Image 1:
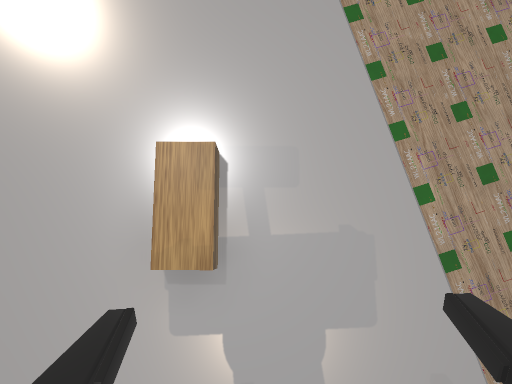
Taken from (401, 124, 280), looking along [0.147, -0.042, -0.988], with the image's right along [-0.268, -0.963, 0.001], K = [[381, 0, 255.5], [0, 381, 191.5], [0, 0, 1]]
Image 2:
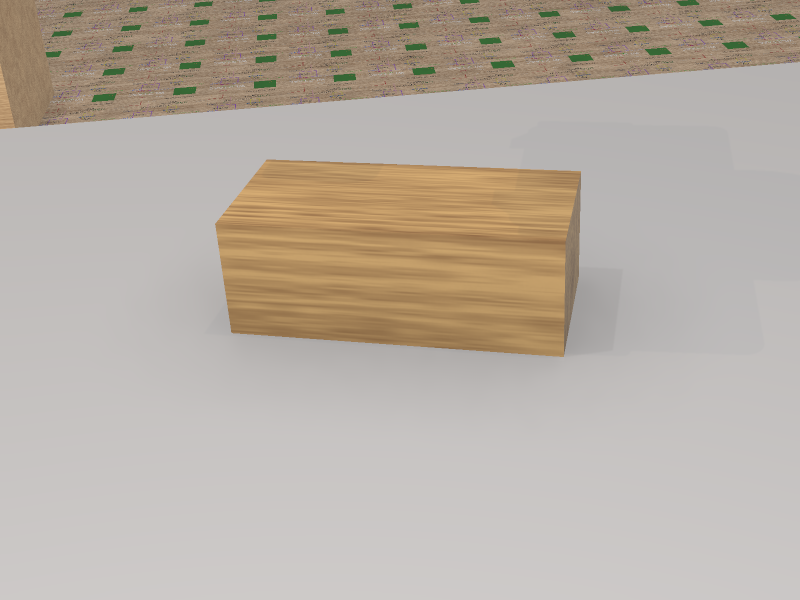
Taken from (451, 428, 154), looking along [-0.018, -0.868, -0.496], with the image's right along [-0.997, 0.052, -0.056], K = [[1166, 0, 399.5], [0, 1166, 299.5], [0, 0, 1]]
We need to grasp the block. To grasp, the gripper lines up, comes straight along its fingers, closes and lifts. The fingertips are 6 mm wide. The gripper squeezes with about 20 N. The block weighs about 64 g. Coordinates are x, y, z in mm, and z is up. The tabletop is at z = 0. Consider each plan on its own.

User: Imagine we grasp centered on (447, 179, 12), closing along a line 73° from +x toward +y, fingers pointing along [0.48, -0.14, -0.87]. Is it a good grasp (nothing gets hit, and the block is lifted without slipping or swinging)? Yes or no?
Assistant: Yes

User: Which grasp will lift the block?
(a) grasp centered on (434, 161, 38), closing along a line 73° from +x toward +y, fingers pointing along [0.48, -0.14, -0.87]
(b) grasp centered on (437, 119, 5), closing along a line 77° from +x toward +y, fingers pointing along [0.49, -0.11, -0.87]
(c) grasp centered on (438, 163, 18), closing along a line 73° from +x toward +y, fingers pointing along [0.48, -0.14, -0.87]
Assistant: (c)

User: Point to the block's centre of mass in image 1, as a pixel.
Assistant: (187, 206)

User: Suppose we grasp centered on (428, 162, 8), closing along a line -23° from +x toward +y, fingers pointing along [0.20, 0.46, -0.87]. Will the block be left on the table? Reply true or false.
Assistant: true
